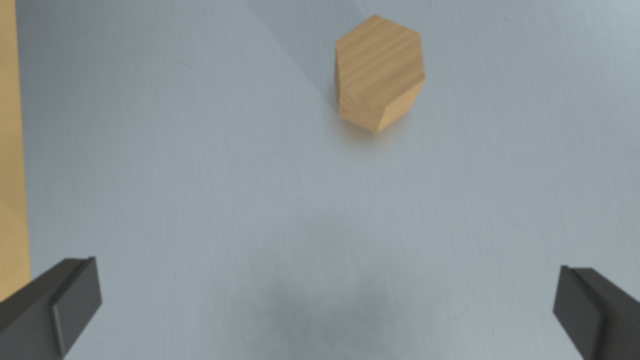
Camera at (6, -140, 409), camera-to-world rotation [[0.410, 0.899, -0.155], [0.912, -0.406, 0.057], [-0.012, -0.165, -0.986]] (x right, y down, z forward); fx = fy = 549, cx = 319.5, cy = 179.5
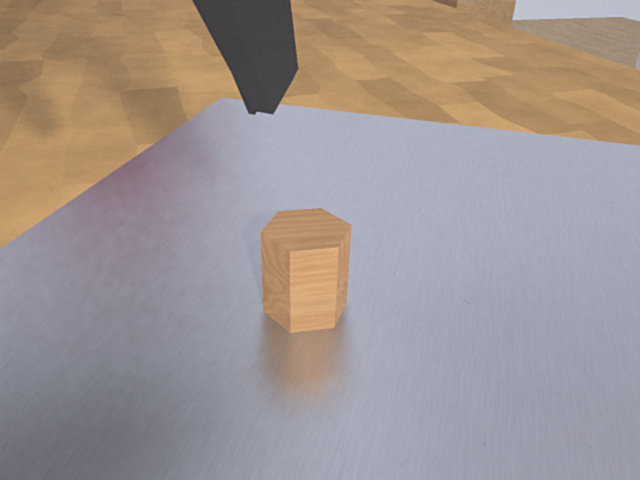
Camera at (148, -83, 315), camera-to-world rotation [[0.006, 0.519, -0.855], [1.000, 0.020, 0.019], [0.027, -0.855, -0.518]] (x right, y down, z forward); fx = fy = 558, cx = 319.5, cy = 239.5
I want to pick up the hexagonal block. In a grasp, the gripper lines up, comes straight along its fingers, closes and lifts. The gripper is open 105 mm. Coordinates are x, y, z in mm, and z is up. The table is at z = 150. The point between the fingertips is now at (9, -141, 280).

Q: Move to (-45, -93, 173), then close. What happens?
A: A finger catches its edge, and pushes it aside.
